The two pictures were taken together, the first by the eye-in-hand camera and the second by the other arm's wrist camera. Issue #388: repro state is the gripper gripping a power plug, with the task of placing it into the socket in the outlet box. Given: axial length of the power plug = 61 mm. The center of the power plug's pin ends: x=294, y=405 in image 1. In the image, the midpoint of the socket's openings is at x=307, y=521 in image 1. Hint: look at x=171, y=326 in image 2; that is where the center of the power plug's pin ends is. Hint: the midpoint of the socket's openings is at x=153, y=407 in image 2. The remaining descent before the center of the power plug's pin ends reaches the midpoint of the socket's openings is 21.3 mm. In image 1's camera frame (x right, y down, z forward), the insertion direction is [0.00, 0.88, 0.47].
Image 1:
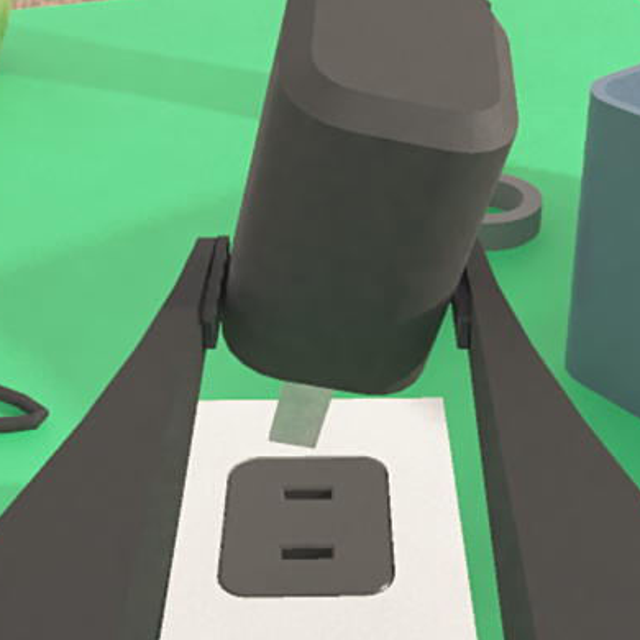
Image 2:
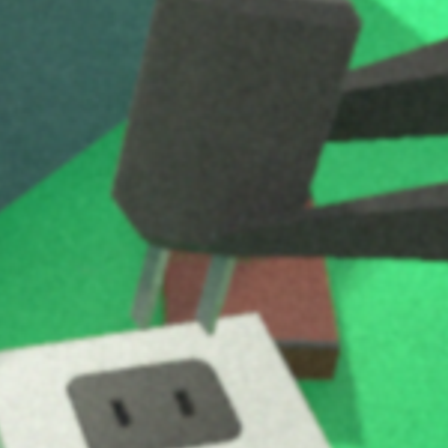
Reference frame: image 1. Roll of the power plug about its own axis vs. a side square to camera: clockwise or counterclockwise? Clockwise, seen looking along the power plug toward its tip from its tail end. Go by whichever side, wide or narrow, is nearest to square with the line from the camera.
Counterclockwise
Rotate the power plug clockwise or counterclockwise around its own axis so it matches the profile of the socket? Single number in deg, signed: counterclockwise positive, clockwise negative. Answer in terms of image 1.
+1
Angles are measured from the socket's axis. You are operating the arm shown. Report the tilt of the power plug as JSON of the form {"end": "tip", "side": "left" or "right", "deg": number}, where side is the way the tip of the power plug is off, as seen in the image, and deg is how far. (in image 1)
{"end": "tip", "side": "left", "deg": 12}
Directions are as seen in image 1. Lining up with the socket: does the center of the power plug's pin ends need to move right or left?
Right
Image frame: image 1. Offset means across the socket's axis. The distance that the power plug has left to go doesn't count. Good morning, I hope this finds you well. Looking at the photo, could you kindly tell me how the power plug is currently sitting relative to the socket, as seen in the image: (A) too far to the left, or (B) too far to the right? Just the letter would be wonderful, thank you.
A
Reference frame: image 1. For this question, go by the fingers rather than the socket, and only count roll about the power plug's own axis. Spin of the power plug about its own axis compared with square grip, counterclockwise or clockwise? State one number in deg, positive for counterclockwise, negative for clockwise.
-2
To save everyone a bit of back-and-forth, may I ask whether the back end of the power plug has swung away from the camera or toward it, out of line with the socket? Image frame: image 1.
Toward
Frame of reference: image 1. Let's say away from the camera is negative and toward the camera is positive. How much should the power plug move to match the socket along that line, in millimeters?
-1.2 mm
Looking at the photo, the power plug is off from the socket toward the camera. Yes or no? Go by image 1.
Yes
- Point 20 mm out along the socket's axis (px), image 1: x=304, y=407
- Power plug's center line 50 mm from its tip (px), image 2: x=247, y=48
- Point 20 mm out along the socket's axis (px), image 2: x=161, y=328
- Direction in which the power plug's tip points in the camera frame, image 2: [-0.17, 0.84, 0.52]
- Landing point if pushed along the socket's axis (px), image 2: x=161, y=411
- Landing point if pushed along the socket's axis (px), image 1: x=297, y=527
